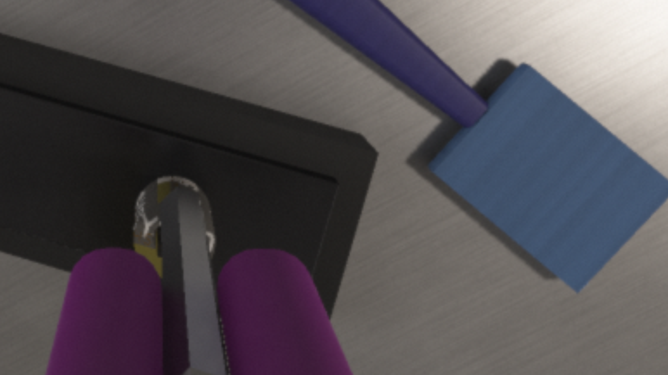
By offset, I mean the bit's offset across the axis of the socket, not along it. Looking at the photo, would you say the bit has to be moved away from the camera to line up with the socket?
Yes
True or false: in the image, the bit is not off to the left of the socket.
True
